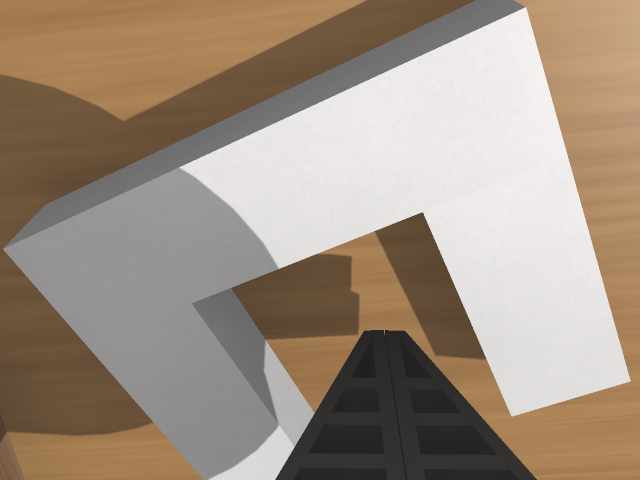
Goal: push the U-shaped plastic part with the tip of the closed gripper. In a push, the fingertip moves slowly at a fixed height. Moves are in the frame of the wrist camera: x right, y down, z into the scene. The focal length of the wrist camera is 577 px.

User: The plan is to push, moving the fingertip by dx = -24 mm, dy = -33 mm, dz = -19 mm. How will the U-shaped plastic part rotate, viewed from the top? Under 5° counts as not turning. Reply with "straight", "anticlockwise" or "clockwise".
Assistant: straight

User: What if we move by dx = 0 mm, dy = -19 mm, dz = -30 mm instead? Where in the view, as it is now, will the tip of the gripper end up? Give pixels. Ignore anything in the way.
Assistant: [405, 264]
